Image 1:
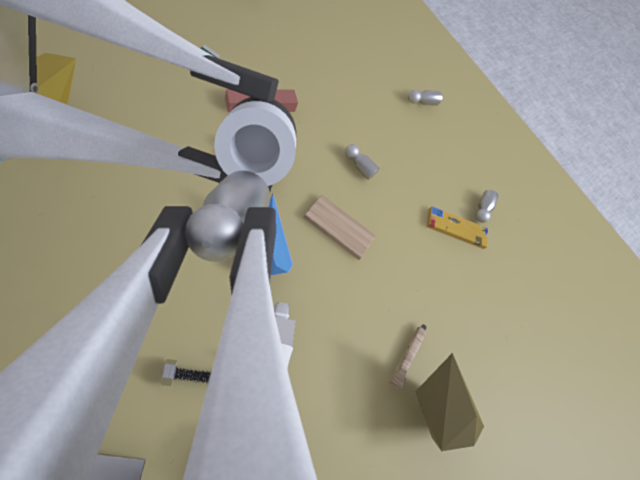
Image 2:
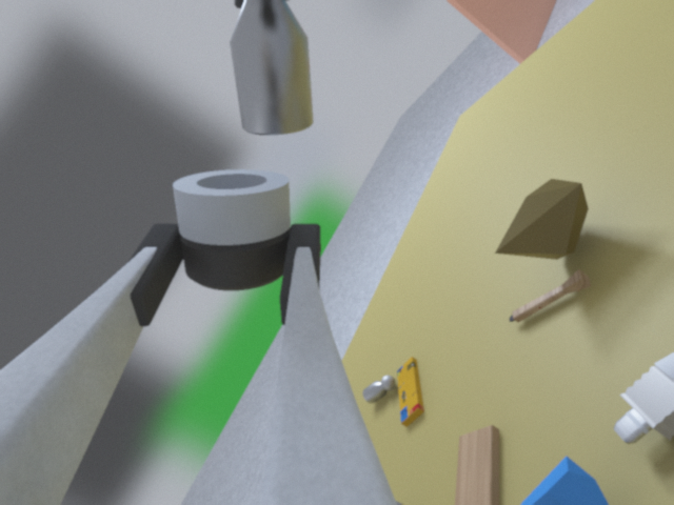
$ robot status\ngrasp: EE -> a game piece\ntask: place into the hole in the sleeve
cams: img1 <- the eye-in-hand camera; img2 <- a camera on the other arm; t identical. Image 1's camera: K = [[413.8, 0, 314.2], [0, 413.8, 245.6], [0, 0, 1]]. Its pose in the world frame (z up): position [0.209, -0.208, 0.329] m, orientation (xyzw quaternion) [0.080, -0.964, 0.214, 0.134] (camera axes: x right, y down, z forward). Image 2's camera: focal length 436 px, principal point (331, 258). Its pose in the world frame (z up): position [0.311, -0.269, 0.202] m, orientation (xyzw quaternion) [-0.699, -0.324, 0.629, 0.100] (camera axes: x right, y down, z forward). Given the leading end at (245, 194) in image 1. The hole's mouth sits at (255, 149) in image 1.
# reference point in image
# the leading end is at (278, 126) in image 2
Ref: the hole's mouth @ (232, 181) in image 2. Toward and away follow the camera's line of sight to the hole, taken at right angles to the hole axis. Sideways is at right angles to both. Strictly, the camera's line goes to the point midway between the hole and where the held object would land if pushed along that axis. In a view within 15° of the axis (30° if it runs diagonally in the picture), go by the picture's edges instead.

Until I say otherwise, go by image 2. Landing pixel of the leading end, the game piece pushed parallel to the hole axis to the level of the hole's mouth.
(280, 180)
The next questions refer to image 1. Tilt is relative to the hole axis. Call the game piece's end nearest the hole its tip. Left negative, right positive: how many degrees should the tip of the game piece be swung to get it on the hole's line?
-7.7°
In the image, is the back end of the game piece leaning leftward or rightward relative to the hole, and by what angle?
Leftward, 7.7°
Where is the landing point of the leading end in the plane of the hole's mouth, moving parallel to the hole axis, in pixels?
(249, 181)
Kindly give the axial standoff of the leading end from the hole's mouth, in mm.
12.8 mm
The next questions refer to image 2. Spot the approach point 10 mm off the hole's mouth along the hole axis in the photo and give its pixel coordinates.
(228, 139)
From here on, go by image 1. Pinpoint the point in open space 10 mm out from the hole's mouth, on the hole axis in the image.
(252, 158)
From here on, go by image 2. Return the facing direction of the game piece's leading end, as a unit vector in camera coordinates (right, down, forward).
[0.05, 0.86, 0.51]
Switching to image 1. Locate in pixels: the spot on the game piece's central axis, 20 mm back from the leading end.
(228, 215)
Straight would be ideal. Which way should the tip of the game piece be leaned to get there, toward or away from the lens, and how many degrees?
Toward the lens, 2.2°
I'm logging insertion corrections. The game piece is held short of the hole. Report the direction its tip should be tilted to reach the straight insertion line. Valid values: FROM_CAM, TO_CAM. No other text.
TO_CAM
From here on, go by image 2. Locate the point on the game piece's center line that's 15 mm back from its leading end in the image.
(270, 56)
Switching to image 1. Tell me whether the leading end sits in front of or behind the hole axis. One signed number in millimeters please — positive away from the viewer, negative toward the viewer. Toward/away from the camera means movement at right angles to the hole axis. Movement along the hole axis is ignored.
11.7
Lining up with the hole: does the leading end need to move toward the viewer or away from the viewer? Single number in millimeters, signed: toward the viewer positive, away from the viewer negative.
11.7
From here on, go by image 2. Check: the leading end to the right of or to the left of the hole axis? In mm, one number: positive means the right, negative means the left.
11.7
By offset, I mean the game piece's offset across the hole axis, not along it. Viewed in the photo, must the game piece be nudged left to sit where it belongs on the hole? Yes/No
Yes
